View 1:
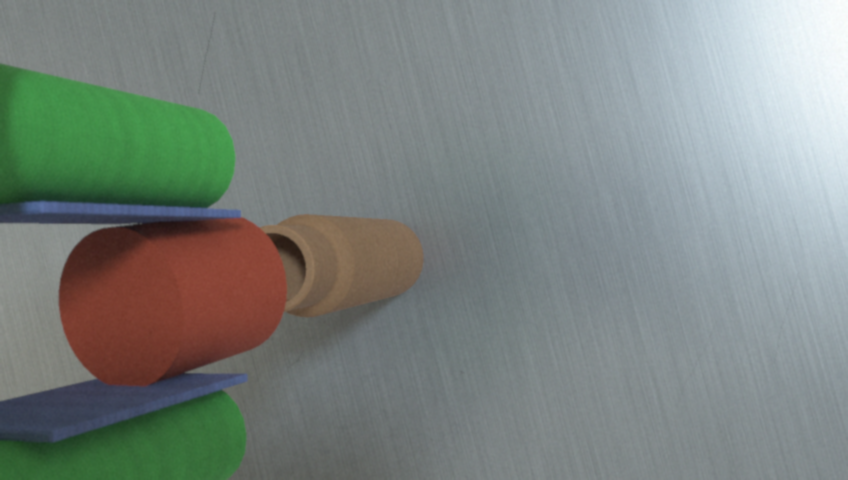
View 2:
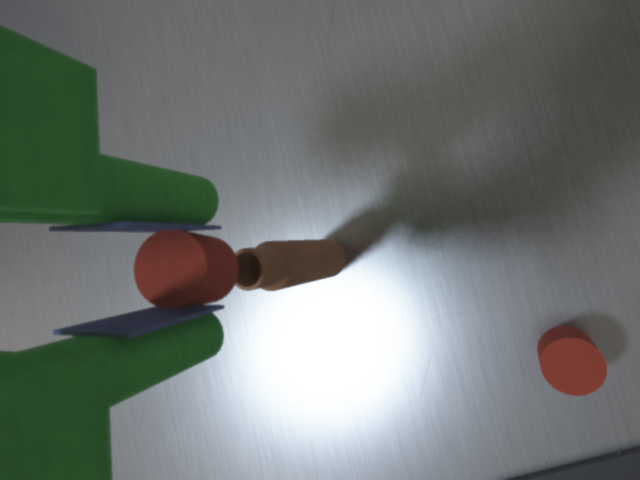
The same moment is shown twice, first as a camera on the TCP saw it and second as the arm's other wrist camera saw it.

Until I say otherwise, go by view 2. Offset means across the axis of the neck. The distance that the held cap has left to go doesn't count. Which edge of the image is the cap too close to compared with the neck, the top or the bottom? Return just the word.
top
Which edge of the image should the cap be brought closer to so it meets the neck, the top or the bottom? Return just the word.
bottom
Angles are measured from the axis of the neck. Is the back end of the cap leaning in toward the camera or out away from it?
toward
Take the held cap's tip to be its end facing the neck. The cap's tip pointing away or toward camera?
away
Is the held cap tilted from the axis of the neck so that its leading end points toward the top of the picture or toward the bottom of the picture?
Down
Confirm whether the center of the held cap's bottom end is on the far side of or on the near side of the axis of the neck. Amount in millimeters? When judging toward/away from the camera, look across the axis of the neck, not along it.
Far side, 1.0 mm
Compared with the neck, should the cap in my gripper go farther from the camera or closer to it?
It should go closer to the camera.
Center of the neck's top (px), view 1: [271, 269]
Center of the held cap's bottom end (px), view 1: [229, 283]
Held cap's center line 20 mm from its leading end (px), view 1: [120, 308]
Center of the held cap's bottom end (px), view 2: [207, 269]
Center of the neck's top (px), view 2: [246, 269]
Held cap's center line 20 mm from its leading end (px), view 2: [170, 268]
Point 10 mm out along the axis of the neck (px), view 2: [227, 272]
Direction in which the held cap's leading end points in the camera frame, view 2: [0.21, 0.08, 0.98]
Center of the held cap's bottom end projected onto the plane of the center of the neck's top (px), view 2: [242, 265]
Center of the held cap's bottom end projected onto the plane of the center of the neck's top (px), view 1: [279, 277]
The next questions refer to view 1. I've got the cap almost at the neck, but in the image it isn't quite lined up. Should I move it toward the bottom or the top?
top
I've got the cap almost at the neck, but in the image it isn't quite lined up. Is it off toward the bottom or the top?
bottom
